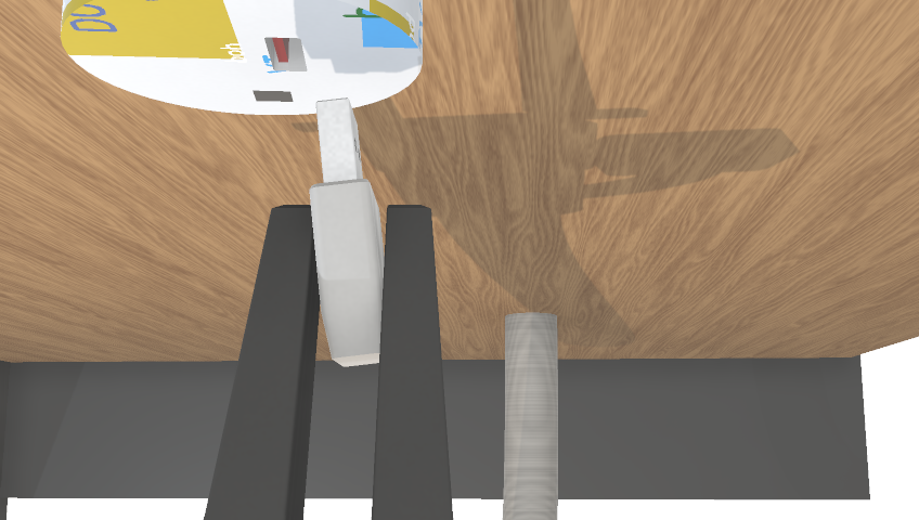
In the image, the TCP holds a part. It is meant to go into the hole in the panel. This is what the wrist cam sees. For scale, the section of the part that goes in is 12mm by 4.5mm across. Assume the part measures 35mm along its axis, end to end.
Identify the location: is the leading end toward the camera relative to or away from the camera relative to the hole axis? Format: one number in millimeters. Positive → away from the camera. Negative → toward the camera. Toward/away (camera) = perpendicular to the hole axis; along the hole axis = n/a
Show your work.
Leading end at [337, 112], hole at [286, 55]
Gap along the axis ≈ 7.2 mm
Pushed straight in, it lands at [338, 63]
Its miss has a component of 5.8 px away from the camera
Scale that way ≈ 2.64 px/mm
Offset = 5.8 / 2.64 = 2.2 mm
Final answer: +2.2

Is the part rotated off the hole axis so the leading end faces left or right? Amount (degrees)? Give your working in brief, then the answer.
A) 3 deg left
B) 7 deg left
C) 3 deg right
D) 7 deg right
Leading end at [337, 112]
30 mm back along its center line: [359, 325]
If it were straight, that would be at [332, 326]
The difference has a component of 26.5 px right
At about 7.49 px/mm, that's 26.5 / 7.49 = 3.5 mm
Its back end leans asin(3.5 / 30) = 7° that way, so its leading end points left
Final answer: B

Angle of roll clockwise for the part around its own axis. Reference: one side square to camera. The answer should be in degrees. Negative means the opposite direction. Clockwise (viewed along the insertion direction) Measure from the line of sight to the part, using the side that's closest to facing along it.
-5

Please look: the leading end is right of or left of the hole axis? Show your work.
Leading end at [337, 112], hole at [286, 55]
Gap along the axis ≈ 7.2 mm
Pushed straight in, it lands at [338, 63]
Its miss has a component of 51.7 px right
Scale that way ≈ 7.28 px/mm
Offset = 51.7 / 7.28 = 7.1 mm
Final answer: right

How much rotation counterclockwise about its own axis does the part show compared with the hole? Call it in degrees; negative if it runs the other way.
+4

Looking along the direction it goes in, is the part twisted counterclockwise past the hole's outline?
Yes.
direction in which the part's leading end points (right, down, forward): [-0.12, -0.98, 0.17]
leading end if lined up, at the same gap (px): [285, 105]
